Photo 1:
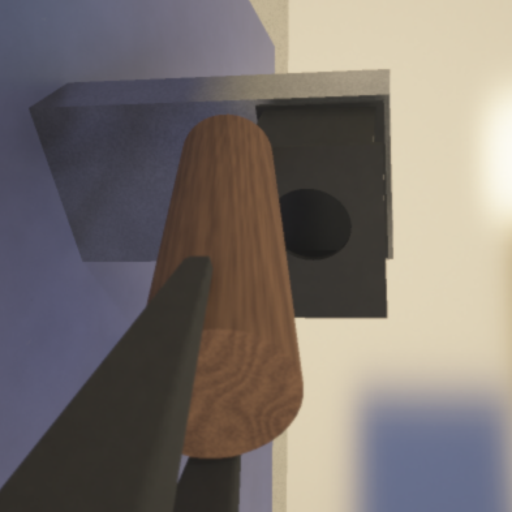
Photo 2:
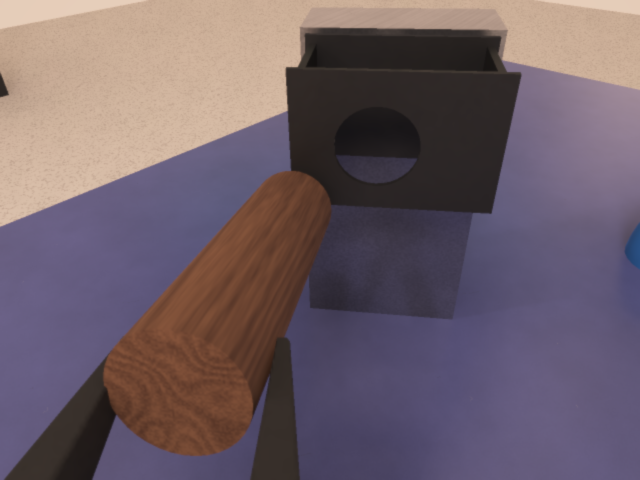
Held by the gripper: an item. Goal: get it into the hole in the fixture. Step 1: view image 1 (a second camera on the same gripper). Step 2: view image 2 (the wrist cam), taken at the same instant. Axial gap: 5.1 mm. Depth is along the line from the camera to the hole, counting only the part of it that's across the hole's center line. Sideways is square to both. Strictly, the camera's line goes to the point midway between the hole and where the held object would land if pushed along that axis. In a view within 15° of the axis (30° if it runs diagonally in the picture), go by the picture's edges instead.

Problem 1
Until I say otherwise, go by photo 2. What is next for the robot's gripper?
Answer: Swing the item's tail end 4 degrees right and 13 degrees to the far side, pivoting on its tip. Shift the item 27 mm right and 32 mm to the near side. Then push it straight in.
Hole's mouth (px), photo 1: (309, 225)
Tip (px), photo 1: (227, 157)
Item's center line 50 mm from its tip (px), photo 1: (224, 224)
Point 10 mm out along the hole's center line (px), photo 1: (306, 239)
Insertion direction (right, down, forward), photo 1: [0.08, -0.51, 0.86]
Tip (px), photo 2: (292, 208)
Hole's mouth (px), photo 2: (376, 148)
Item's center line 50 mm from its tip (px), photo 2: (260, 260)
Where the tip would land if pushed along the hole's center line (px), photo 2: (294, 202)
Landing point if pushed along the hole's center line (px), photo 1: (231, 151)
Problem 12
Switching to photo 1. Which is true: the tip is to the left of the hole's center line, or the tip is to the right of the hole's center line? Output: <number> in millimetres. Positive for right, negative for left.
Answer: -37
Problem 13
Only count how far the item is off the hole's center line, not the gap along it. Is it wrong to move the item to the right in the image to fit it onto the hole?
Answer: No
